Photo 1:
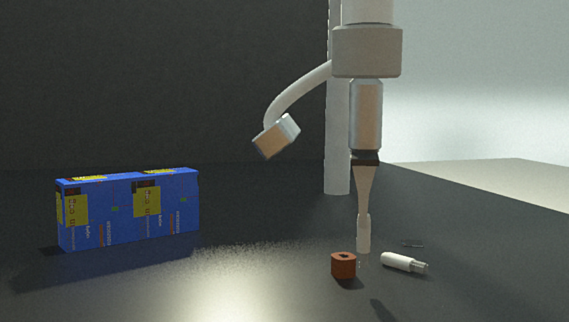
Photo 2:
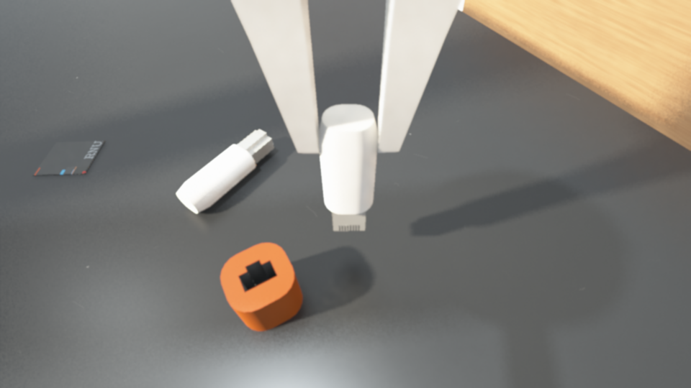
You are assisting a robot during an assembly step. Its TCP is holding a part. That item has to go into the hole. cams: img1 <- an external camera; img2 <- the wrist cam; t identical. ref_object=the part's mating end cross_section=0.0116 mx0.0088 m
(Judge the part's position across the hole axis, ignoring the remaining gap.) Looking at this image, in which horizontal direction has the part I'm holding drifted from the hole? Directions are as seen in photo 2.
To the right.

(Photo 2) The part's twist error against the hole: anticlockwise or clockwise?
The twist error is clockwise.

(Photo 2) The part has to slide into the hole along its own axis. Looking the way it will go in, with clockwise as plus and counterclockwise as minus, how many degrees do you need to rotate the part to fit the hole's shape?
-29°

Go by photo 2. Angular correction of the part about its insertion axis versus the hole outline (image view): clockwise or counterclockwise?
counterclockwise

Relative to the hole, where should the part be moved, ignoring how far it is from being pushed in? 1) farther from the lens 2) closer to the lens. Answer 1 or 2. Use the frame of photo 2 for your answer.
2

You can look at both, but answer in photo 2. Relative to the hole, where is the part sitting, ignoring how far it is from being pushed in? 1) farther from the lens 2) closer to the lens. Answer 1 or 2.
1

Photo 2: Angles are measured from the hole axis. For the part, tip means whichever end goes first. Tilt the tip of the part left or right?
Right

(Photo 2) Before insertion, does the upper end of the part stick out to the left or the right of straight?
right
